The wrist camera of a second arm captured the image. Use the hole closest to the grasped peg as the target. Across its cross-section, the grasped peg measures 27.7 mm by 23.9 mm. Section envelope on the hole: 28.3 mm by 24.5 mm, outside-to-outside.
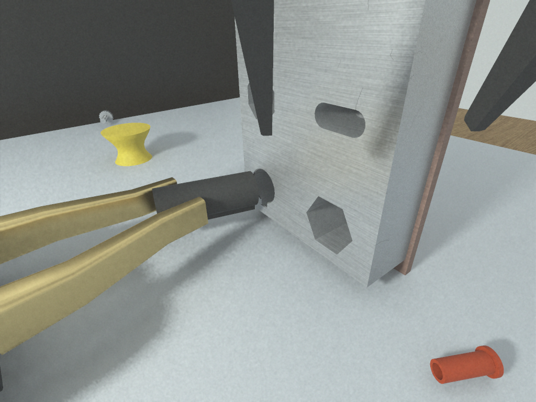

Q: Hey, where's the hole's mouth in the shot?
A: (263, 186)

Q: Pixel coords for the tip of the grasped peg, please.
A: (252, 187)

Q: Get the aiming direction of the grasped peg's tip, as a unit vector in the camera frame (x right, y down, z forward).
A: [0.93, -0.20, 0.32]

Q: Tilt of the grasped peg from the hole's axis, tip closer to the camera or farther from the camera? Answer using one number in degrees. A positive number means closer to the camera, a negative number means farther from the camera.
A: 12

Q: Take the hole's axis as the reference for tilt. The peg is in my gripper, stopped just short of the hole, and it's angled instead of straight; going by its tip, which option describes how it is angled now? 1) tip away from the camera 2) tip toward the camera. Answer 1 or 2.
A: 2

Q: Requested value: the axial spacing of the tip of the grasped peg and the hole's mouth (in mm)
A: 6.1

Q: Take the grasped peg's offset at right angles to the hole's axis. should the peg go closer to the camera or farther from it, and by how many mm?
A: closer to the camera, 4.1 mm

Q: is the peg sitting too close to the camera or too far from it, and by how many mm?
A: too far from the camera, 4.1 mm

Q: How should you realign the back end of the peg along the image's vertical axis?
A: Tilt it down

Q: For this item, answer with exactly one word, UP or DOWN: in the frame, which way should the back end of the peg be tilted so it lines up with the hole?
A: DOWN

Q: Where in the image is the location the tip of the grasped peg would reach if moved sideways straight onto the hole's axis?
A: (256, 188)

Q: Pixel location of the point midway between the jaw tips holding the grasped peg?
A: (188, 199)

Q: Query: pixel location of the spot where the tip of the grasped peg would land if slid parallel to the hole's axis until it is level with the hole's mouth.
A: (259, 185)
